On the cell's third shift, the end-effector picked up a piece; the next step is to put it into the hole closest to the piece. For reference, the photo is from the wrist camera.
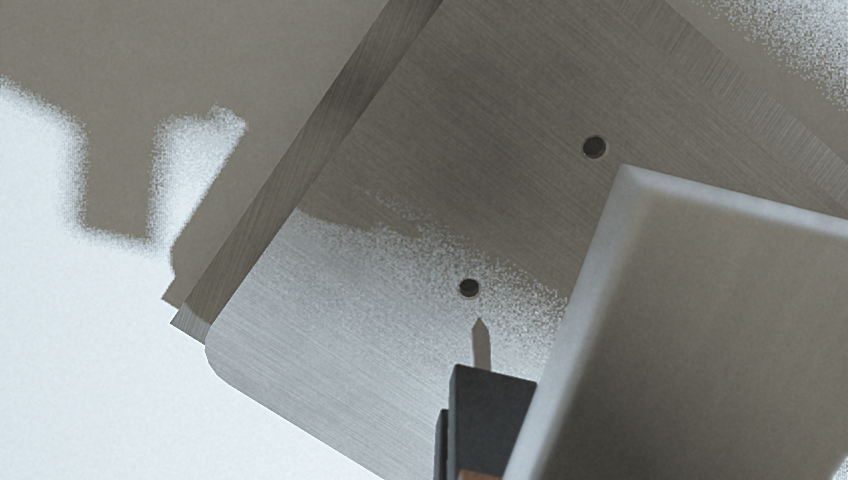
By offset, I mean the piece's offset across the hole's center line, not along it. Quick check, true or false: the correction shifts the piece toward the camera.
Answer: False

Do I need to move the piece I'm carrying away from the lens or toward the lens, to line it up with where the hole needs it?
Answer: I need to move it away from the lens.

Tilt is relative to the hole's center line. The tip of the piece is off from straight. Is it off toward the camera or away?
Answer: toward

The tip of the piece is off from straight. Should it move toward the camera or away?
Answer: away

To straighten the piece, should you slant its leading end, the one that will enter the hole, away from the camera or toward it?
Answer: away

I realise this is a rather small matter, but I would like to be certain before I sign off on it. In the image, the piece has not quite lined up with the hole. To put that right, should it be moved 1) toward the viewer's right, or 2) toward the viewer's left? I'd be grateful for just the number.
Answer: 2

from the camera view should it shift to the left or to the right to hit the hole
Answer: to the left
